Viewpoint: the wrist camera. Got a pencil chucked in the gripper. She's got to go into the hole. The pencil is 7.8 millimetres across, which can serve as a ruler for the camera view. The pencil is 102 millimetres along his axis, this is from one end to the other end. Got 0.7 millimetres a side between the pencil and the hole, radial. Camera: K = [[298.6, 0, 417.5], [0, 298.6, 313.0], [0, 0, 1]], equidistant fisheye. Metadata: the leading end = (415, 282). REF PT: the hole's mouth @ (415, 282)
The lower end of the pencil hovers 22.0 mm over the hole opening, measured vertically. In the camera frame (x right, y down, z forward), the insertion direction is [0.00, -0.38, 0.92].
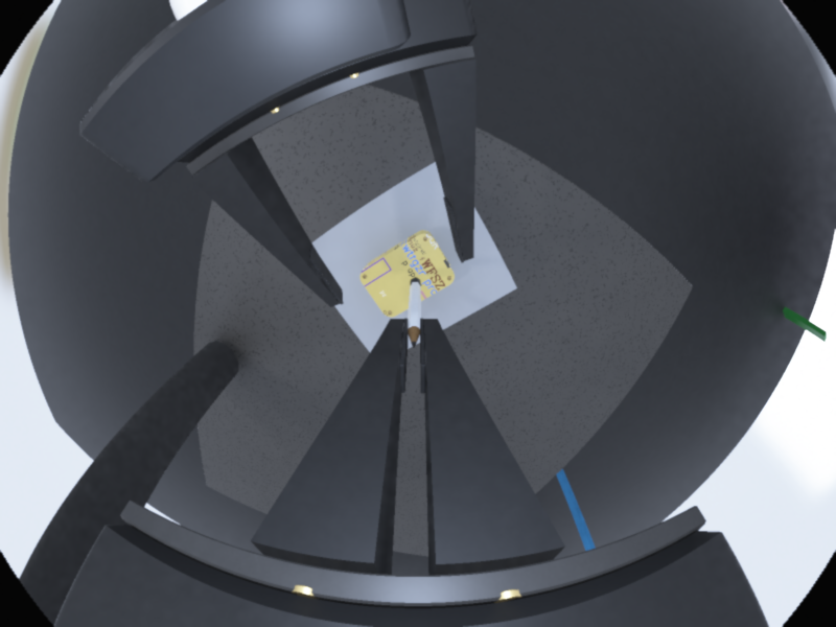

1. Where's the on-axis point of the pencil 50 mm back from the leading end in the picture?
(414, 305)

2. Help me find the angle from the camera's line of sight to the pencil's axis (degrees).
17 degrees

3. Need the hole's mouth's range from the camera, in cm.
25.5 cm

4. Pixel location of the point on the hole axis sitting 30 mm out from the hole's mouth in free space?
(415, 293)

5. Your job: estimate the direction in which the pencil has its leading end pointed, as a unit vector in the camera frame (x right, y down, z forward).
[0.00, -0.39, 0.92]

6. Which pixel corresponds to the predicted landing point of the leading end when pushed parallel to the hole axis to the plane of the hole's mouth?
(415, 275)

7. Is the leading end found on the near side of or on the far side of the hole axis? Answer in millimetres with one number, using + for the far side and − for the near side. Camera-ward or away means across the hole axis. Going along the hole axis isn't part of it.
-6.7

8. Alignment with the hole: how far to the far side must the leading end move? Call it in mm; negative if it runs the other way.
6.7

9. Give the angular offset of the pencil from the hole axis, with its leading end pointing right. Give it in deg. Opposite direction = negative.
0
